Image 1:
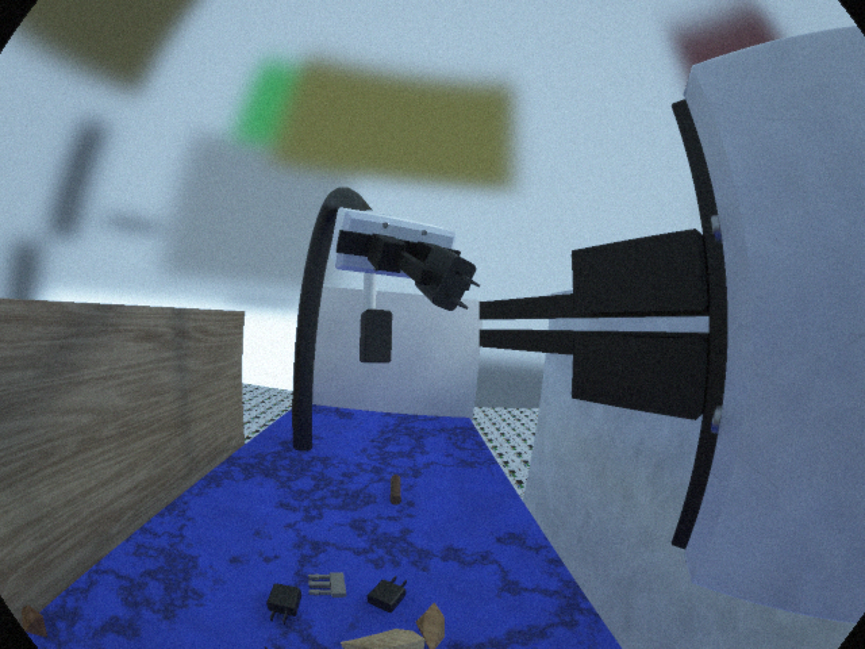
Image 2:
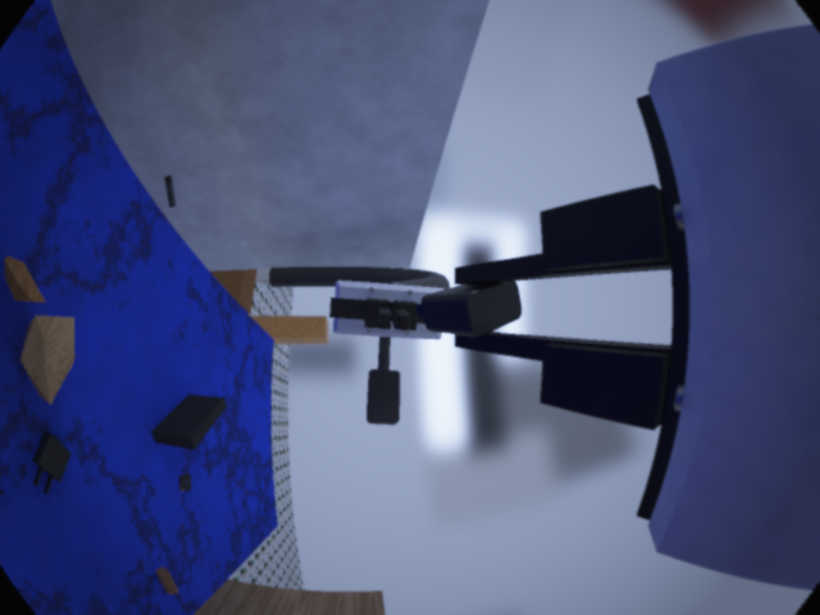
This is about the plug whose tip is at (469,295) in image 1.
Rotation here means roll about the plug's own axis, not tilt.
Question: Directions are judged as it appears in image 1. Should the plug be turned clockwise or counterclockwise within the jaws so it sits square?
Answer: Counterclockwise
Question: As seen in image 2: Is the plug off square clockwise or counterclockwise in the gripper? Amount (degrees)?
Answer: 14° counterclockwise
